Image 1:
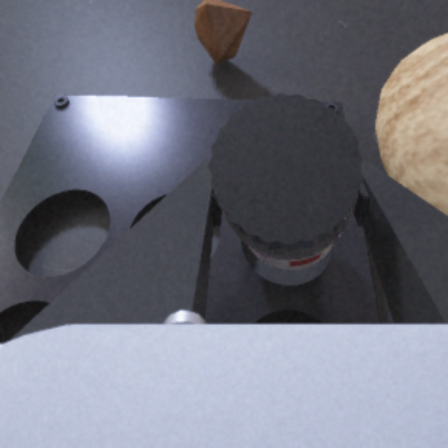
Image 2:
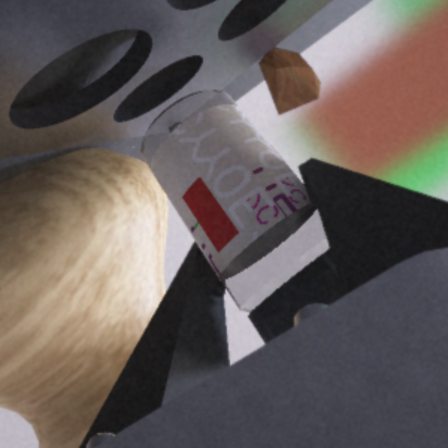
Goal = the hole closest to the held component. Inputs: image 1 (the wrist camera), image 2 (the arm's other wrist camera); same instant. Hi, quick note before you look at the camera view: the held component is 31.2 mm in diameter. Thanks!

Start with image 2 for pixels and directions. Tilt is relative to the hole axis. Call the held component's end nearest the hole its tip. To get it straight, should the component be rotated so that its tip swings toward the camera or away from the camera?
Toward the camera
